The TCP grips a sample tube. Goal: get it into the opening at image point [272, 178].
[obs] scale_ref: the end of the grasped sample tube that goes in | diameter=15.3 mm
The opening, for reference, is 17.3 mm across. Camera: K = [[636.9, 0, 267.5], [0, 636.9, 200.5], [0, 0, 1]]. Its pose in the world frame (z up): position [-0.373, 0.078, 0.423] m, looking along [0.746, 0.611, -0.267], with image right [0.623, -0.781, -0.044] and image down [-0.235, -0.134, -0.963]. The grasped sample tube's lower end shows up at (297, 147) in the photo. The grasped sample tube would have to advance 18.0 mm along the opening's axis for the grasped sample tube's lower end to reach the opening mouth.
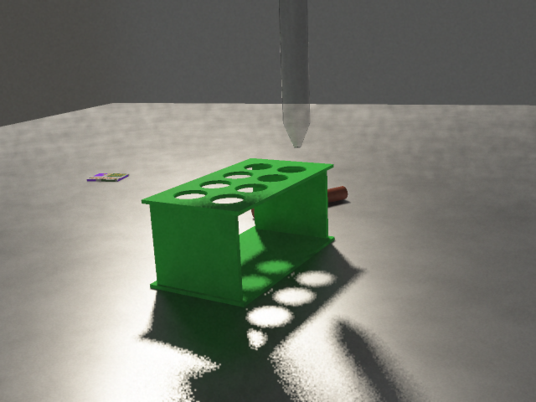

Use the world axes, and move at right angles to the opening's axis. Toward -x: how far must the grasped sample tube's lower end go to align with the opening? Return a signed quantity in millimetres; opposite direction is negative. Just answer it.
5.8
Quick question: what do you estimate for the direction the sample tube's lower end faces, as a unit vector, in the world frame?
[-0.01, -0.01, -1.00]
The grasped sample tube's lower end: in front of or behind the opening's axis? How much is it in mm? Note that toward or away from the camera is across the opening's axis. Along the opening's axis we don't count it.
Unclear from this view: probably between 10.0 mm in front and 0.0 mm. A closer look or another angle would help.
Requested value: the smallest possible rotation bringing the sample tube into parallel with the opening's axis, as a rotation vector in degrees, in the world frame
[0, -1, 0]
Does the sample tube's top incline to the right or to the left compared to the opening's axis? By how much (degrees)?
0°
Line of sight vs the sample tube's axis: 80°
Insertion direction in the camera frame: [0.04, 0.96, 0.27]
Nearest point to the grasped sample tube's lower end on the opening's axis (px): (271, 147)
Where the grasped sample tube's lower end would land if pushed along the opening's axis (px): (298, 178)
